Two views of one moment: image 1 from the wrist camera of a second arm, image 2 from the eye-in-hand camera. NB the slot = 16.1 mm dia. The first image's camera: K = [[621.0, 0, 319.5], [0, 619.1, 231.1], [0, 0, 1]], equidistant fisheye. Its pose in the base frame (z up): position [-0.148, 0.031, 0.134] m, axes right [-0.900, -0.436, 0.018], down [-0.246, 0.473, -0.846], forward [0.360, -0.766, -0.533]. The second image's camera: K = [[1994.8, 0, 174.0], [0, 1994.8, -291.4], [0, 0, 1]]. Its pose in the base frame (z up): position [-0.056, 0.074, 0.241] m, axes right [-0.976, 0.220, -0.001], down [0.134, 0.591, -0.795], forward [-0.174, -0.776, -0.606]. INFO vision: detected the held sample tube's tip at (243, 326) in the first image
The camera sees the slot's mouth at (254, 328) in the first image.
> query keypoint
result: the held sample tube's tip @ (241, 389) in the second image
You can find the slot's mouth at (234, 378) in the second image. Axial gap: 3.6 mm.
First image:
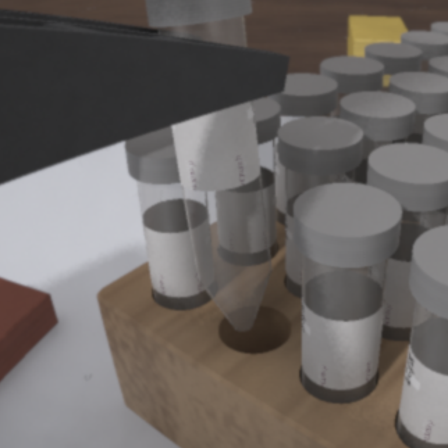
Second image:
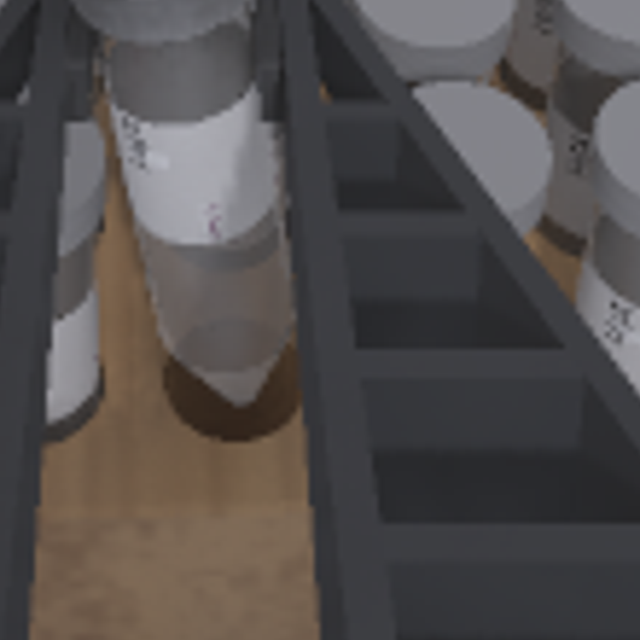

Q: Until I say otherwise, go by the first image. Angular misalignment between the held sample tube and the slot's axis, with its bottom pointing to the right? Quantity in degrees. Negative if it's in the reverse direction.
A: +4

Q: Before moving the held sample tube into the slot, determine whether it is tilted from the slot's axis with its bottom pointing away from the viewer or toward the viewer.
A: Toward

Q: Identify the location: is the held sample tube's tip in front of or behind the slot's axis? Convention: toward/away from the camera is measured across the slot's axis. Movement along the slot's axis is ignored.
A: In front

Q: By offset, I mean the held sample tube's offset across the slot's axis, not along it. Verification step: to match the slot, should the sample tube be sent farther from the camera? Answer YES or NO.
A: YES
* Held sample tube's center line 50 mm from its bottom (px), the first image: (209, 92)
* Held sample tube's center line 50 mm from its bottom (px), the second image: (183, 74)
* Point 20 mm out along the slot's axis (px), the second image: (237, 267)
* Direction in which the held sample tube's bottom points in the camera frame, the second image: [0.13, 0.80, 0.58]
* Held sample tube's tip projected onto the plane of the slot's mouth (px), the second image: (240, 408)
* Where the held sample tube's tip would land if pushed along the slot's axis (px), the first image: (244, 338)

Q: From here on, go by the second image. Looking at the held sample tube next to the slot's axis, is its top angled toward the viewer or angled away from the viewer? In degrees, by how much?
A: Away, 1°
